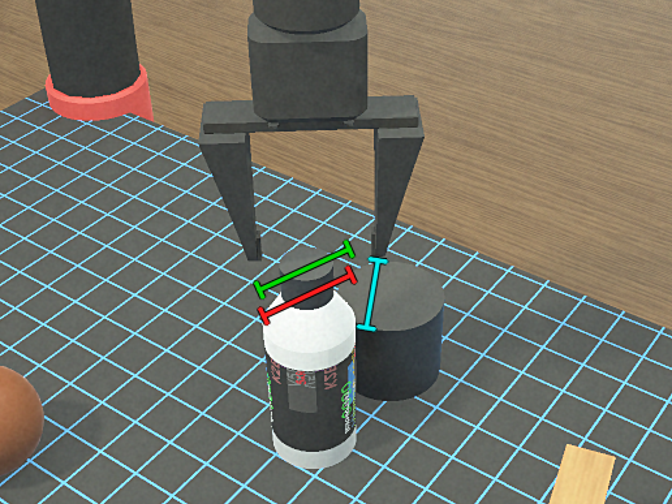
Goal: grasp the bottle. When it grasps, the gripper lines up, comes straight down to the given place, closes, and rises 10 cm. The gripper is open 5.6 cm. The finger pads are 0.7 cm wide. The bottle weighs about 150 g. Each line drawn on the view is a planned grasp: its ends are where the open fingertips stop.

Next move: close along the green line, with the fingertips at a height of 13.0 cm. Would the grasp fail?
No.
